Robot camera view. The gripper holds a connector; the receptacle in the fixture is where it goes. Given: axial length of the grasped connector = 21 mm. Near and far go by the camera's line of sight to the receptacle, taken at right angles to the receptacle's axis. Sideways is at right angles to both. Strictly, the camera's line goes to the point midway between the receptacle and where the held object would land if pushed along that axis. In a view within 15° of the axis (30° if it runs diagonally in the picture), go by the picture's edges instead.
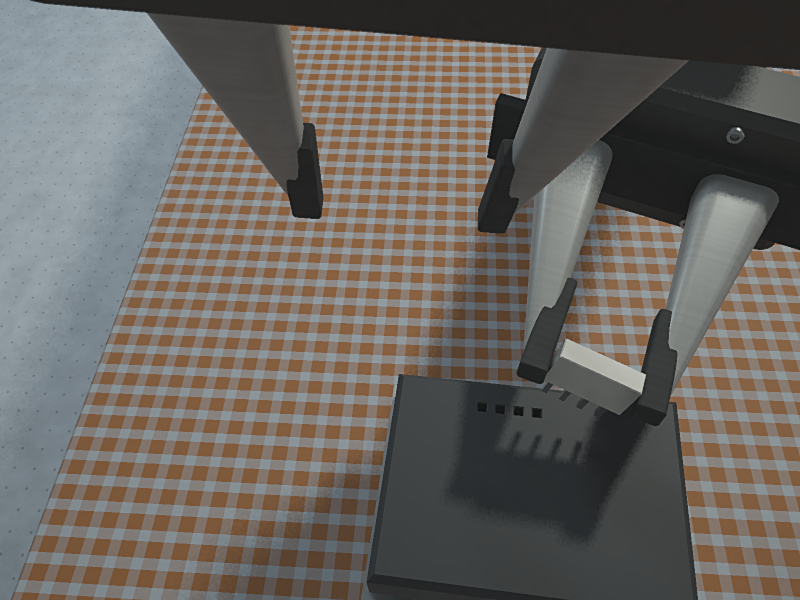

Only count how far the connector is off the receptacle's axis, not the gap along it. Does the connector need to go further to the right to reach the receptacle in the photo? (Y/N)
N
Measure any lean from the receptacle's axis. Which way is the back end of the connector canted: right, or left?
It's canted right.
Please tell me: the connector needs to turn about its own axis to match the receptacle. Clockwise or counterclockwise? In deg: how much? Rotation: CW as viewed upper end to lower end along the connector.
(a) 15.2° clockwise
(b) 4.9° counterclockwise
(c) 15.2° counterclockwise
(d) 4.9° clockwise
c
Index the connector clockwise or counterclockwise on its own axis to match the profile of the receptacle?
Counterclockwise
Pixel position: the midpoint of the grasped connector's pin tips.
[570, 402]
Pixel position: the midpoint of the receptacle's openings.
[509, 410]
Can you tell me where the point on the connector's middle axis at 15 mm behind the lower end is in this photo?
[593, 376]
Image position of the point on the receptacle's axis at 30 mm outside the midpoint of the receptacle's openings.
[522, 355]
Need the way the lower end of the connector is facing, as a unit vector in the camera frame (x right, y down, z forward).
[-0.18, 0.54, 0.82]
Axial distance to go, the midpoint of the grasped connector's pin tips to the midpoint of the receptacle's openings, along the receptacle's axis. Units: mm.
8 mm
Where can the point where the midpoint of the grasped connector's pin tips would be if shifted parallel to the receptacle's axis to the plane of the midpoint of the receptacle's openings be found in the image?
[565, 415]
